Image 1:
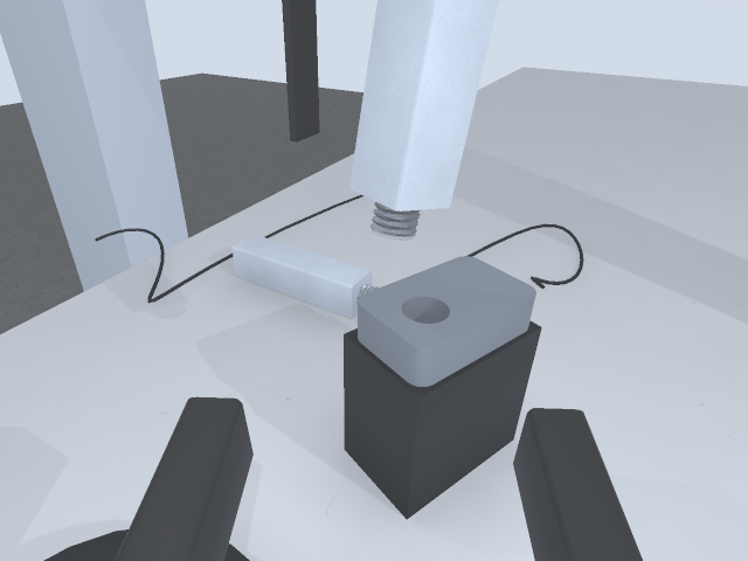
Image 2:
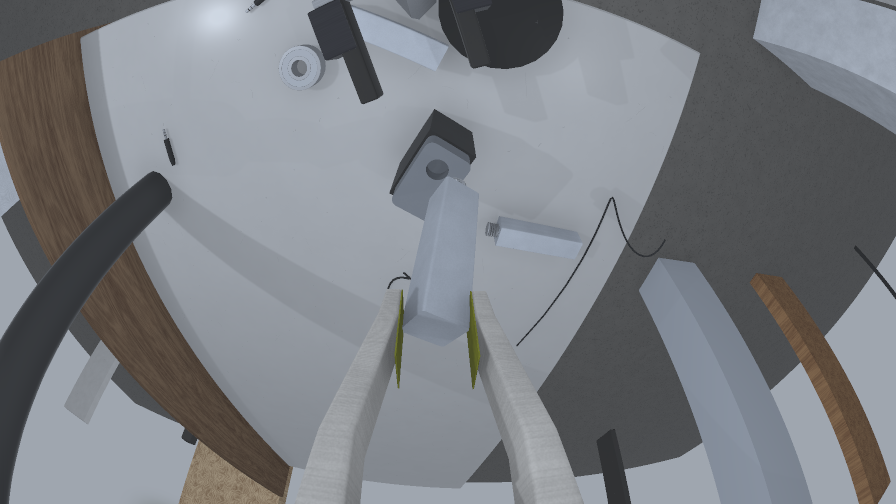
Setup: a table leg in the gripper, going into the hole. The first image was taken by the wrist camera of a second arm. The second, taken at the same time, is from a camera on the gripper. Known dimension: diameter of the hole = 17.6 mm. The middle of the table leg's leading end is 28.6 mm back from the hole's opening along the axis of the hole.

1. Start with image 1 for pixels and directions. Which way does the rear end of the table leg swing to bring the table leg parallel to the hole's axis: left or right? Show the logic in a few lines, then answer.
Tip at (392, 232)
50 mm back along its center line: (423, 75)
If it were straight, that would be at (401, 74)
The difference has a component of 21.5 px right
At about 3.41 px/mm, that's 21.5 / 3.41 = 6.3 mm
Its rear end leans asin(6.3 / 50) = 7° that way, so its tip points left
=> Left

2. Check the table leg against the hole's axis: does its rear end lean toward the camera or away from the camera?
Away

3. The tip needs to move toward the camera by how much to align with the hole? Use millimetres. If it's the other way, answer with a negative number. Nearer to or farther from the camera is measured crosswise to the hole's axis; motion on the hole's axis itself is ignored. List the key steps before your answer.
Image 1: tip at (392, 232), hole at (425, 309)
Image 2: tip at (455, 186), hole at (437, 169)
Let g be the gap along the axis, d the offset away from image 1's camera, and s the offset to the right in image 1
s ≈ -13.5 mm
In image 1 it looks 24.9 mm out along the axis: 0.83 g + 0.55 d + 0.03 s = 24.9
In image 2 it looks 10.0 mm out along the axis: 0.42 g + 0.86 d + 0.31 s = 10.0
Solving: g = 28.9 mm, d = 2.4 mm
=> +2.4

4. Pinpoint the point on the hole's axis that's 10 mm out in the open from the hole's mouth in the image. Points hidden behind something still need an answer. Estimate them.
(428, 286)

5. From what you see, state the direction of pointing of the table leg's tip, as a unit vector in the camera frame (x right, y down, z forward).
[-0.17, 0.90, 0.39]

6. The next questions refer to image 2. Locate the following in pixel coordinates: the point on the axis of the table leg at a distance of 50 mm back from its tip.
(447, 237)

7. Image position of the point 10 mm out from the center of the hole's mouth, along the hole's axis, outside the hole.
(436, 175)

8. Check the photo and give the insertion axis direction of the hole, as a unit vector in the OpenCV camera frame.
[0.02, -0.62, 0.78]

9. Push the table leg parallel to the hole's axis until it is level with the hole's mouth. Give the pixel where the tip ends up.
(455, 169)

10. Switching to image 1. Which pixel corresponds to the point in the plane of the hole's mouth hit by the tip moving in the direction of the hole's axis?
(389, 302)

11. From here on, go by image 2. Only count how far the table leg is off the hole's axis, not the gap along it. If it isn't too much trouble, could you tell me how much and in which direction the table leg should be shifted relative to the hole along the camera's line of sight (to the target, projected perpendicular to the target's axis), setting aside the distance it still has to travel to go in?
1.2 mm away from the camera

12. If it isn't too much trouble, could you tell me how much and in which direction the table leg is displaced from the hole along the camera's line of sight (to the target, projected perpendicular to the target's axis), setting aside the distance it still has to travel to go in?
1.2 mm toward the camera
